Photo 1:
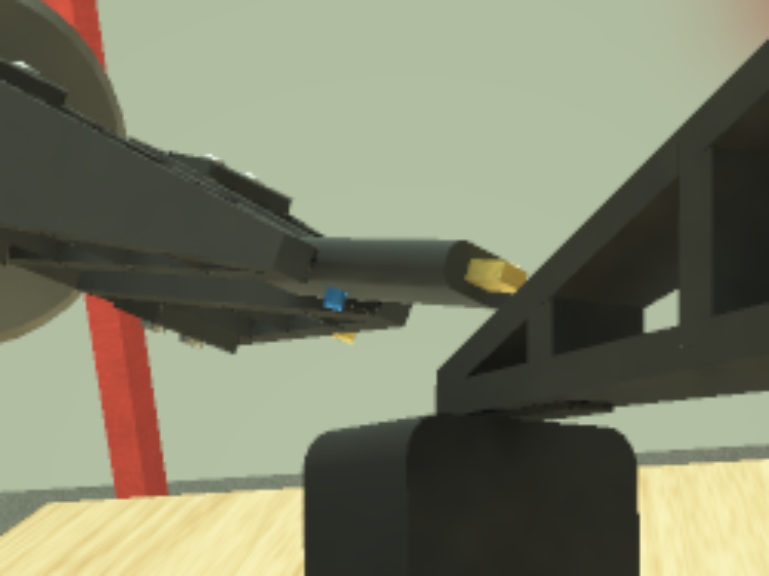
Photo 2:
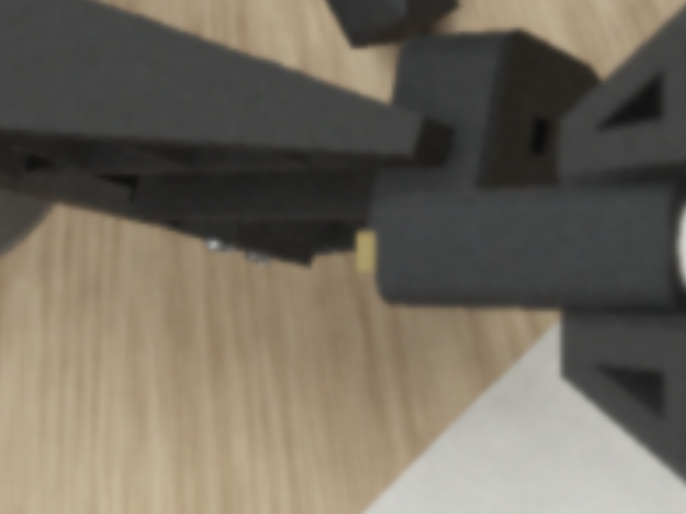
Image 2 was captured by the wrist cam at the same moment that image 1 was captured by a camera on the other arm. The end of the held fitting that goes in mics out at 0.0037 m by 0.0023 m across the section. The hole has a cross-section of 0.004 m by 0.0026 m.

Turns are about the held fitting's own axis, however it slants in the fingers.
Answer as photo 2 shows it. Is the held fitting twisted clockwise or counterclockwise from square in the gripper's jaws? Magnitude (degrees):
0°

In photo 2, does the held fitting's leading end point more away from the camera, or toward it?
away
